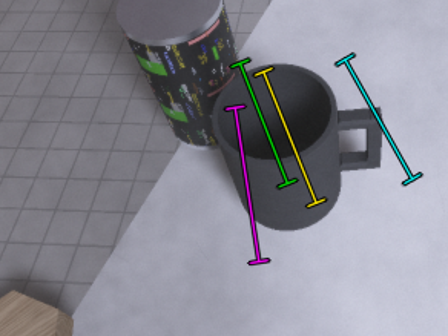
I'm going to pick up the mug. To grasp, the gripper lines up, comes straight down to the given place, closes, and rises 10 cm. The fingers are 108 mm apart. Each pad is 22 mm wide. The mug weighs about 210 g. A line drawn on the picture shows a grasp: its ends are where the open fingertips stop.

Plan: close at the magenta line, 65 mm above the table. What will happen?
A finger hits the mug on the way in.
